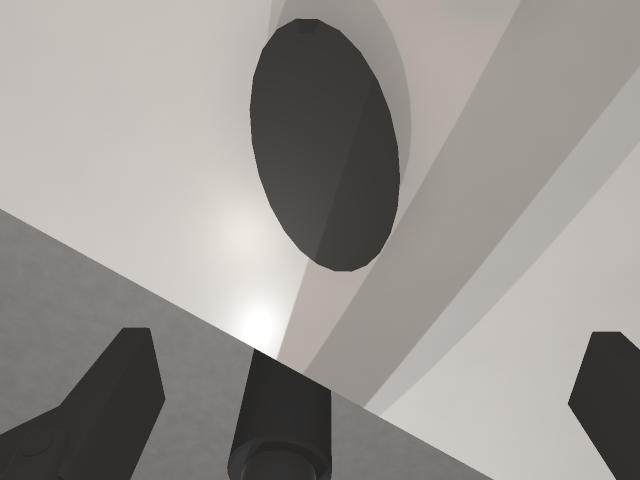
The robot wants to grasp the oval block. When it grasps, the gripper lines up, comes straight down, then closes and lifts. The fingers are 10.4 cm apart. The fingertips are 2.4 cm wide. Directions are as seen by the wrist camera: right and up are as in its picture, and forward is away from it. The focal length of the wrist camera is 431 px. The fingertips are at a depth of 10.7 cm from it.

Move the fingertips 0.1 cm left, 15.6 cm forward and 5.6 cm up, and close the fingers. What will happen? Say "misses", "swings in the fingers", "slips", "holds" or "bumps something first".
holds
